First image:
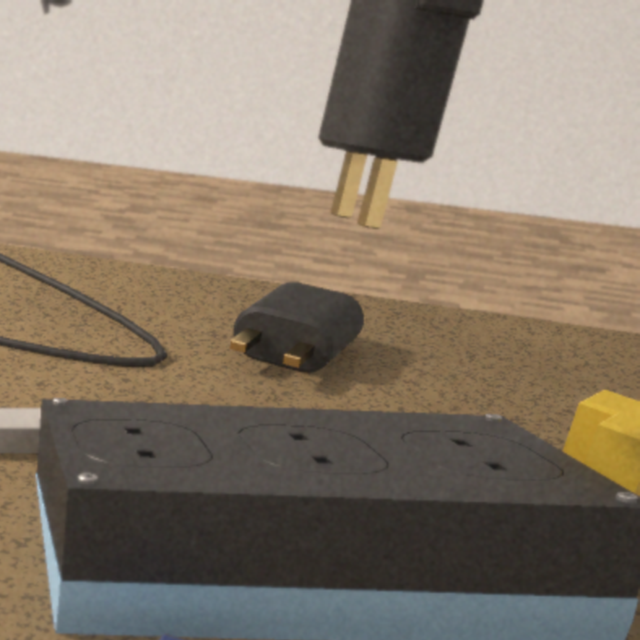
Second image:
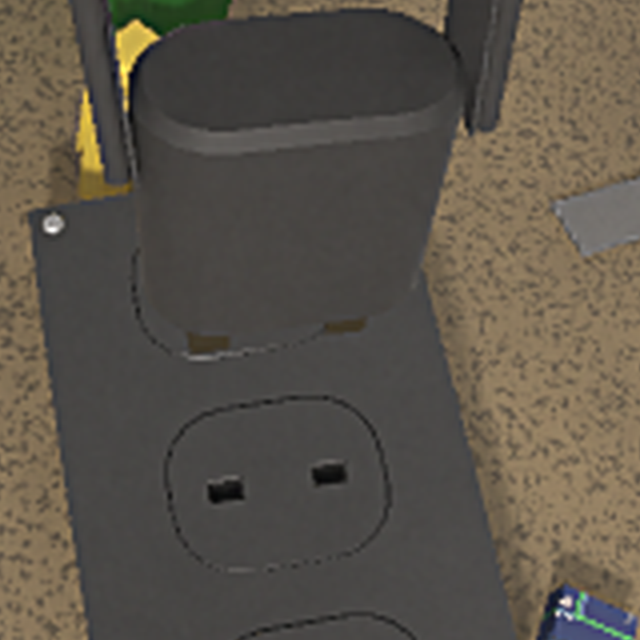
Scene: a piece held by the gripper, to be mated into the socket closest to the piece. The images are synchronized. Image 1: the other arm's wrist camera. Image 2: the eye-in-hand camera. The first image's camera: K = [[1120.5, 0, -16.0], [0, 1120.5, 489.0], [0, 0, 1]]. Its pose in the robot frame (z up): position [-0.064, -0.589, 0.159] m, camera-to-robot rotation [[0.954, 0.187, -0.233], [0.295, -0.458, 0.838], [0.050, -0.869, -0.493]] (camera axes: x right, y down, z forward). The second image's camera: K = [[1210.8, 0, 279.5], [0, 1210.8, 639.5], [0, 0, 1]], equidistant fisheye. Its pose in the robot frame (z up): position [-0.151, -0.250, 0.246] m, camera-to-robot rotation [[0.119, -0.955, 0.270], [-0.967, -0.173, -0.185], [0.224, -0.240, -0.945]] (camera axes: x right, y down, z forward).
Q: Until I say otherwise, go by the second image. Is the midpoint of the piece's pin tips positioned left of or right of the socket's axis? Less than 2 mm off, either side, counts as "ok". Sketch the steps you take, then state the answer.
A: Tip at (275, 333), socket at (277, 481)
Gap along the axis ≈ 62.6 mm
Pushed straight in, it lands at (261, 468)
Its miss has a component of 18.0 px left
Scale that way ≈ 4.81 px/mm
Offset = 18.0 / 4.81 = 3.7 mm
Answer: Left
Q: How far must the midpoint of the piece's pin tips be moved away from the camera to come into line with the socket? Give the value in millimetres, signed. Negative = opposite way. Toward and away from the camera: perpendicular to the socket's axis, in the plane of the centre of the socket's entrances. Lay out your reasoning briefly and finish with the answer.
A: The second image: tip at (275, 333), socket at (277, 481)
The first image: tip at (353, 221), socket at (310, 447)
Let g be the gap along the axis, d the offset away from the second image's camera, and s the offset to the right in the second image
s ≈ -3.7 mm
In the second image it looks 23.6 mm out along the axis: 0.34 g + 0.94 d + 0.02 s = 23.6
In the first image it looks 61.3 mm out along the axis: 0.96 g + 0.01 d - 0.27 s = 61.3
Solving: g = 62.8 mm, d = 2.5 mm
Answer: -2.5
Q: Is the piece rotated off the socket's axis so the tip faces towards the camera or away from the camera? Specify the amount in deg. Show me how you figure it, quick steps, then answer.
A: If it were straight, the piece would be seen about 27° from end-on
It's seen about 33° from end-on
Its tail end leans 33 - 27 = 6° away from the camera, so its tip points towards the camera
Answer: 6° towards
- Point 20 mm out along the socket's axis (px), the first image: (321, 378)
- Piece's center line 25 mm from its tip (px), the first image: (378, 124)
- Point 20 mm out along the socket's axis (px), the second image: (283, 446)
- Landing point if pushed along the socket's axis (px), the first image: (319, 445)
